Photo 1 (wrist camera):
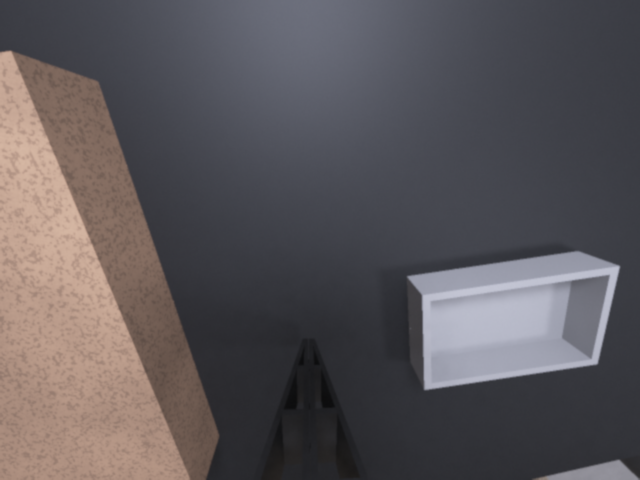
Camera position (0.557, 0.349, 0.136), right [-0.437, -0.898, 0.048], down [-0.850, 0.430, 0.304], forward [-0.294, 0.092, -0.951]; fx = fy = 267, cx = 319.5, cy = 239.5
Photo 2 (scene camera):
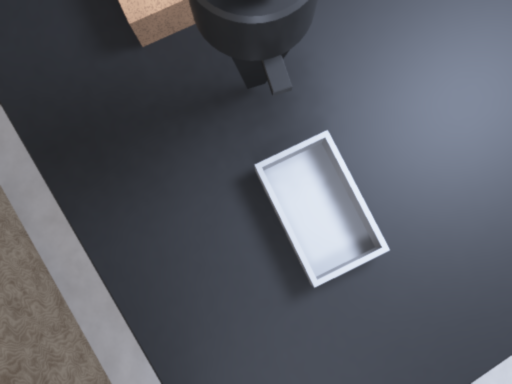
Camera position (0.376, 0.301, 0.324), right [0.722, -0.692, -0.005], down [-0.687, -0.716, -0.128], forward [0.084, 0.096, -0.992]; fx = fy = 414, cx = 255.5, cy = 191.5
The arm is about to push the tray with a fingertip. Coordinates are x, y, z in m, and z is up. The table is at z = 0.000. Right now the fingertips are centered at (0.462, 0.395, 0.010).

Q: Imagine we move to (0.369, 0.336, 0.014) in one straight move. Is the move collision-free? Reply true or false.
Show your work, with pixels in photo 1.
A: Path of the gripper's tip: (308, 349) to (456, 424)
Height above the table: 0.010 m to 0.014 m
Nothing is in the way.
Answer: true
